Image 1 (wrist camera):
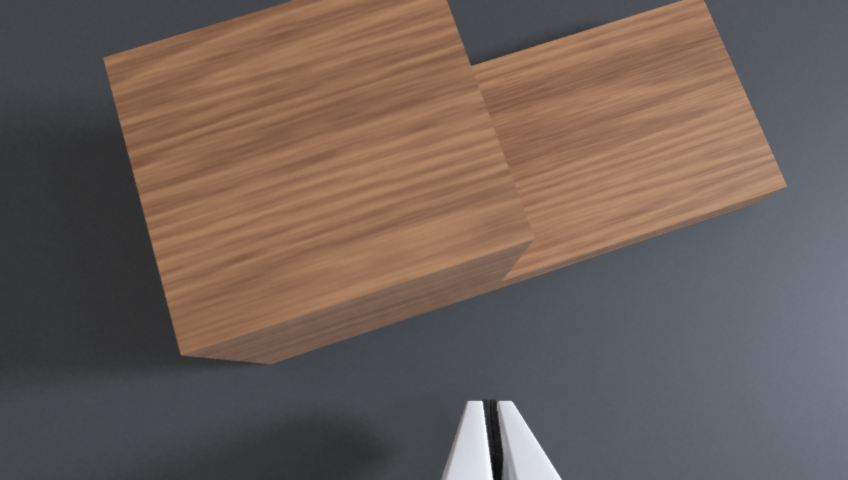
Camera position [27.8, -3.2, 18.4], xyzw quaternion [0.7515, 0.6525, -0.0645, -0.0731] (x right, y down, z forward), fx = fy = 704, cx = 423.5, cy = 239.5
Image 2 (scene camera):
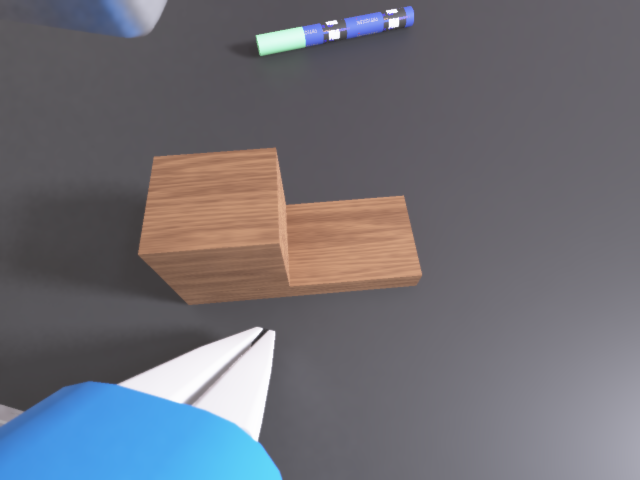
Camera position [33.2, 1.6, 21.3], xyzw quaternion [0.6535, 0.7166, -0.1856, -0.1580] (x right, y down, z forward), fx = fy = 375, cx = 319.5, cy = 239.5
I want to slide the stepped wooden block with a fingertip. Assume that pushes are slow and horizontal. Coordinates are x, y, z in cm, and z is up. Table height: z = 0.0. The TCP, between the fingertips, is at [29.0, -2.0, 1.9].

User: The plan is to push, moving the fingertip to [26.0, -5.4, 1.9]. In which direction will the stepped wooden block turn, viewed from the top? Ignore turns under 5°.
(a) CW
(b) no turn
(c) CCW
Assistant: a

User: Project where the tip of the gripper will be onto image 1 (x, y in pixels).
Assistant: [322, 315]

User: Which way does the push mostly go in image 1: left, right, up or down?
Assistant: left
